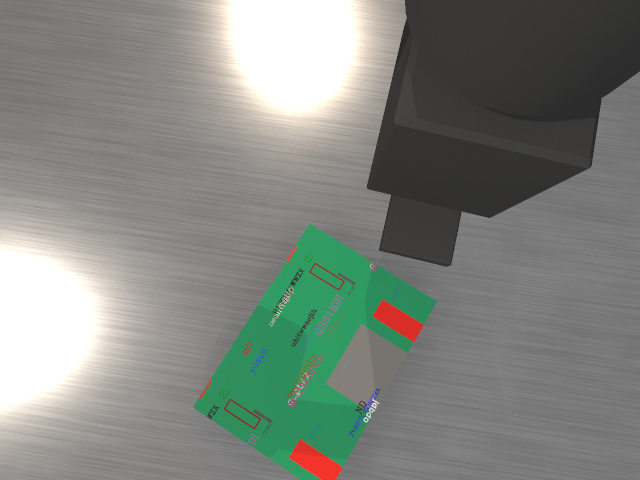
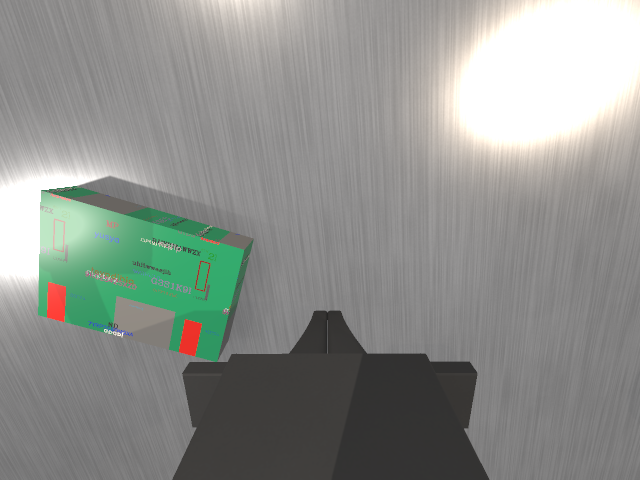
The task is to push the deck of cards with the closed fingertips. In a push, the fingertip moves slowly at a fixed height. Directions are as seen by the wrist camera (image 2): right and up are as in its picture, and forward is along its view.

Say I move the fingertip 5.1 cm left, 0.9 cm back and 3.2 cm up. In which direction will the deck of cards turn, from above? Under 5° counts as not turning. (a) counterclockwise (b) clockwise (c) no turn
a

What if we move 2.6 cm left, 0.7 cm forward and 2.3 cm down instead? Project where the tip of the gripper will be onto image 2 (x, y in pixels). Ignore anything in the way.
(277, 355)
